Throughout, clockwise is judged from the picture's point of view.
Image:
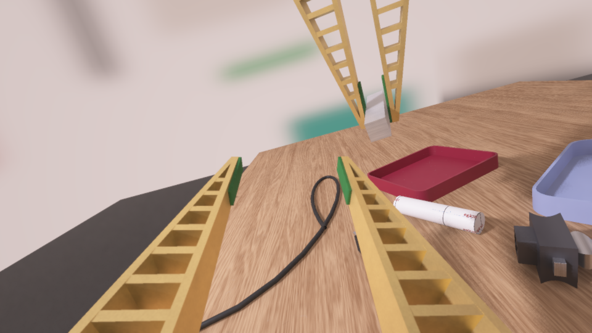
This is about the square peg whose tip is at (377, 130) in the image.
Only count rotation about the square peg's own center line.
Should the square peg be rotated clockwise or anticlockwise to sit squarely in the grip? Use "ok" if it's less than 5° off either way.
clockwise
